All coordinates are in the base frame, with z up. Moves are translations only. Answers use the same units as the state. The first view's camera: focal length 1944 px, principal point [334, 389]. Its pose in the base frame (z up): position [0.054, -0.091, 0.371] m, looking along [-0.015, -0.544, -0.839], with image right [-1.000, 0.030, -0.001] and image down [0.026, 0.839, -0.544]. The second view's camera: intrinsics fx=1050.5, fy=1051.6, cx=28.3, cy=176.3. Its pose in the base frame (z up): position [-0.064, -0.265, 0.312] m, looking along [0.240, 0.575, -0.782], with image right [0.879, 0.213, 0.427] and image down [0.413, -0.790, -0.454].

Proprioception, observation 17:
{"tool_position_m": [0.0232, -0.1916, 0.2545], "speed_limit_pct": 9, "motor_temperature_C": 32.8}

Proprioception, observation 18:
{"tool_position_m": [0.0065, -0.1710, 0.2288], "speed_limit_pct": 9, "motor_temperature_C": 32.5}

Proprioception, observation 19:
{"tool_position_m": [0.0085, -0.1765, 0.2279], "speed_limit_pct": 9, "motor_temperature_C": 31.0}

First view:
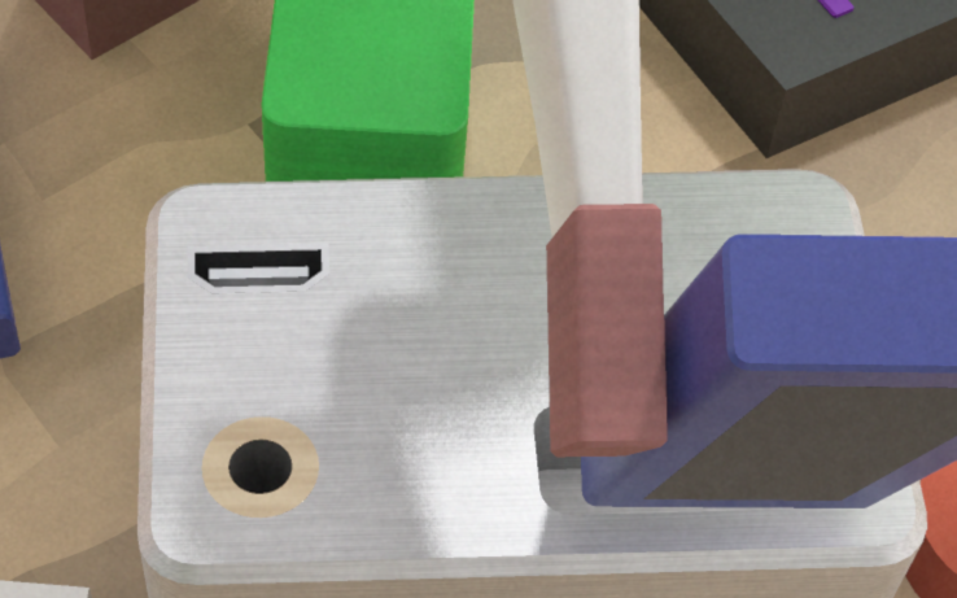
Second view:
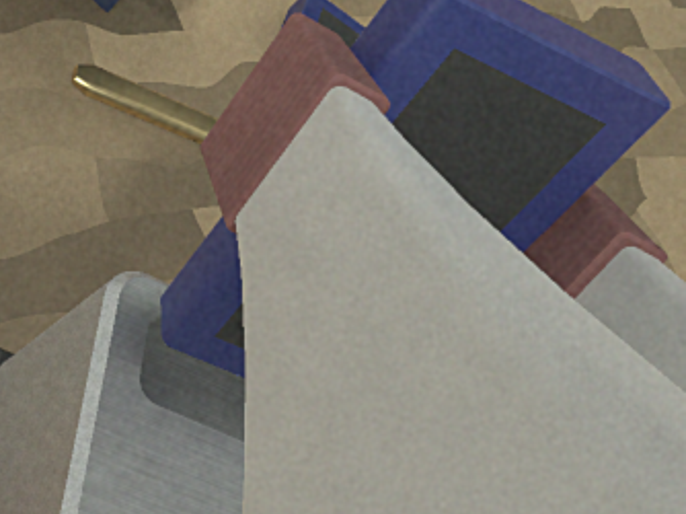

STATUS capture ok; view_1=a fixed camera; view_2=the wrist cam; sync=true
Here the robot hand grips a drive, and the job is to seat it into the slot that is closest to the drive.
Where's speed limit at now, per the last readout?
9%

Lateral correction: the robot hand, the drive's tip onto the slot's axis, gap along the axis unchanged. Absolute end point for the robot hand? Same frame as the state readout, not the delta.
[0.0106, -0.1798, 0.2279]
